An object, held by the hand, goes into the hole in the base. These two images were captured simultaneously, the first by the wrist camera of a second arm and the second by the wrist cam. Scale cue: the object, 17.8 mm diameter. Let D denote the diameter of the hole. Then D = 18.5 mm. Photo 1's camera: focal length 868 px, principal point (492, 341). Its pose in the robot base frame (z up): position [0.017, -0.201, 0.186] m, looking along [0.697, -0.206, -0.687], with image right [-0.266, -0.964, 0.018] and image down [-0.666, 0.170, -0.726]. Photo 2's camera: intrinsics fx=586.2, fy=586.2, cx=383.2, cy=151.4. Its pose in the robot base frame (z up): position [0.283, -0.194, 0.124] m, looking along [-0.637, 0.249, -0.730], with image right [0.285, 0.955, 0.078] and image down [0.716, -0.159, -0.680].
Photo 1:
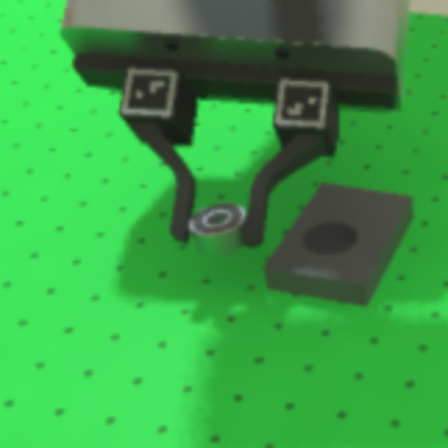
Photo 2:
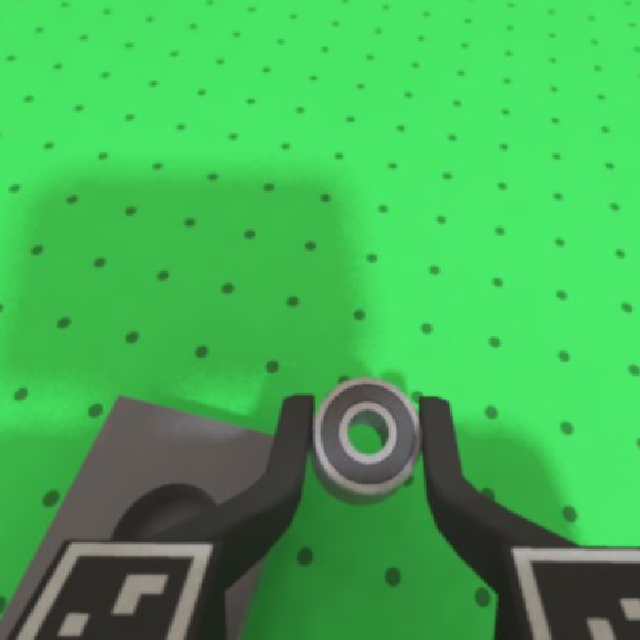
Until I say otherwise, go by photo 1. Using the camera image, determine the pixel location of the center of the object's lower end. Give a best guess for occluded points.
(224, 238)

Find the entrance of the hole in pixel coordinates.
(330, 238)

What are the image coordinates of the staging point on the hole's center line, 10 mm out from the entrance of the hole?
(326, 213)

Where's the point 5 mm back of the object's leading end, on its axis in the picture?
(219, 225)

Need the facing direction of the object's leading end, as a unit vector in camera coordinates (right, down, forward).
[0.07, 0.74, 0.67]

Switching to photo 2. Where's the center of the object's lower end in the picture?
(361, 445)

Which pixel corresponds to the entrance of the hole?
(166, 547)

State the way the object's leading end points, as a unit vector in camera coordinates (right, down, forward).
[-0.17, 0.66, 0.73]

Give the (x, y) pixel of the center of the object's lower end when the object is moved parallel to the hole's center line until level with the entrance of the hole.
(359, 460)

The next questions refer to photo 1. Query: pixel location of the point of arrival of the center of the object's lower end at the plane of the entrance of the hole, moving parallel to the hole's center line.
(229, 260)

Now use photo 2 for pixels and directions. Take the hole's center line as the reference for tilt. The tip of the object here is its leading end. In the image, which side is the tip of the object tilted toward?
Left

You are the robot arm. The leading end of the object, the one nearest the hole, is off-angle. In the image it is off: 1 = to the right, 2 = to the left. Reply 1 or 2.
2

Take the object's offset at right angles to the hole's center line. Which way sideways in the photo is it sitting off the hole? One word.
right

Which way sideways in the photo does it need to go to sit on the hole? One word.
left

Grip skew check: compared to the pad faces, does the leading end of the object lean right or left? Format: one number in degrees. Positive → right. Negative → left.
-8

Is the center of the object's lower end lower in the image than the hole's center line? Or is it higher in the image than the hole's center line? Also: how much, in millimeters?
13.4 mm higher

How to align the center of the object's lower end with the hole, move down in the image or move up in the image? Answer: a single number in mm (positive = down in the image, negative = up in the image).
13.4

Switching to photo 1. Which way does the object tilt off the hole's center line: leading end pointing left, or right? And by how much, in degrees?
5° right

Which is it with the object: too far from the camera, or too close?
Too close to the camera, 3.5 mm.

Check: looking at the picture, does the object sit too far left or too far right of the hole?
Too far left
